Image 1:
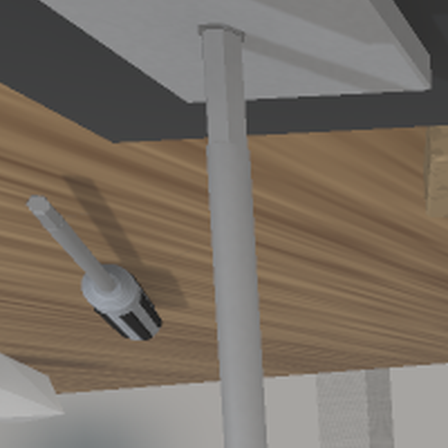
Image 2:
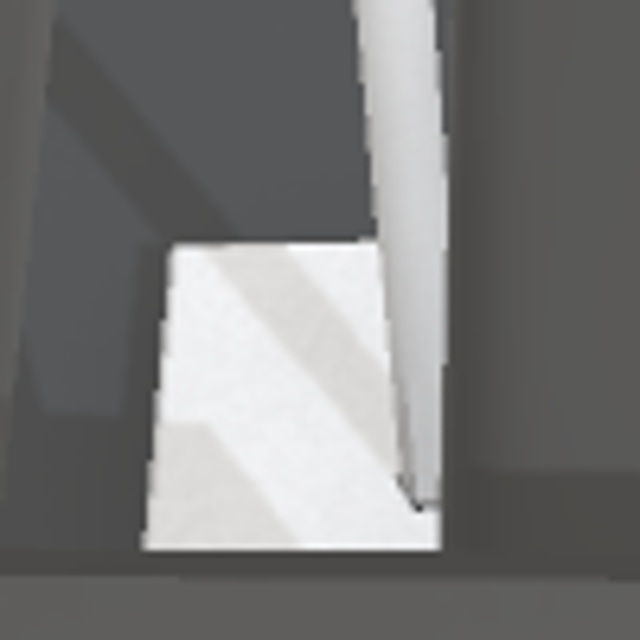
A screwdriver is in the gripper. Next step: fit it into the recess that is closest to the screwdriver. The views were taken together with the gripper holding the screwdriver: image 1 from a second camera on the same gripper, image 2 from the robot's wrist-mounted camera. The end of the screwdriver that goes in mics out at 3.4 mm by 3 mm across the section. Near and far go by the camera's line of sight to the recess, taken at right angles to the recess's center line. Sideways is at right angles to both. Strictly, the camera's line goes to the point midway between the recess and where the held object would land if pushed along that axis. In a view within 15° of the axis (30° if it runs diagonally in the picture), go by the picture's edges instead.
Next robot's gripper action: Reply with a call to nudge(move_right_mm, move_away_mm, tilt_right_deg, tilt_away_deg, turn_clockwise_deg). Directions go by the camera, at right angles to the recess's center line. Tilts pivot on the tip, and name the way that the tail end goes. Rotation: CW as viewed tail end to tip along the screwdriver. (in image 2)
nudge(0.0, 0.1, 0, 0, 0)
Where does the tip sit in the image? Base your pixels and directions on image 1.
[221, 34]
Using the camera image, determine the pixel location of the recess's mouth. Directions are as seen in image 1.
[221, 33]
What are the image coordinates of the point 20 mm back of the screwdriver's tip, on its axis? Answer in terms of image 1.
[235, 263]
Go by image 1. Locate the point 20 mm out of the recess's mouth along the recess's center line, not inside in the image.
[236, 261]
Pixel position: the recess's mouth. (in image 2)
[435, 478]
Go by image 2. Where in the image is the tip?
[435, 477]
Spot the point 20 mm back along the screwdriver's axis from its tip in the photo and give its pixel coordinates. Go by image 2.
[413, 221]
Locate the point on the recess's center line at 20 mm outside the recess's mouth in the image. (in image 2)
[412, 222]
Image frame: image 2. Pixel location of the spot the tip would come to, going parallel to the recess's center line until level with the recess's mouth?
[435, 479]
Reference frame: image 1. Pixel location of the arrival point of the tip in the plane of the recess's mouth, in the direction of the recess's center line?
[221, 33]
